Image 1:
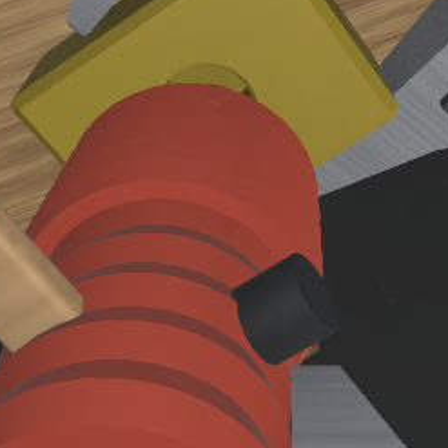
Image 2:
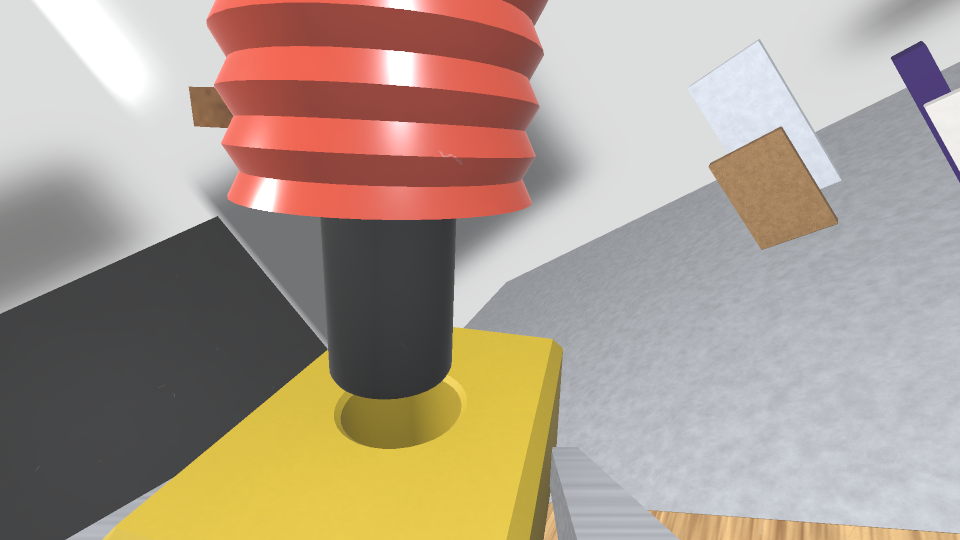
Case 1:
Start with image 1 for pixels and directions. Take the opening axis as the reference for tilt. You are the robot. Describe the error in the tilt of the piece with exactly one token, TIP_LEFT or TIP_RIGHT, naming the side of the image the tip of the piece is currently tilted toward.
TIP_RIGHT
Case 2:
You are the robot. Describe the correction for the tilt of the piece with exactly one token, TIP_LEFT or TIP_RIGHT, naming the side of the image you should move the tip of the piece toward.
TIP_LEFT
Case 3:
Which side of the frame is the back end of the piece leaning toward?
Left
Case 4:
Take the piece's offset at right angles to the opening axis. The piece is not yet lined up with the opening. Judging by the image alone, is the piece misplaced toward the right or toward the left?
Toward the right
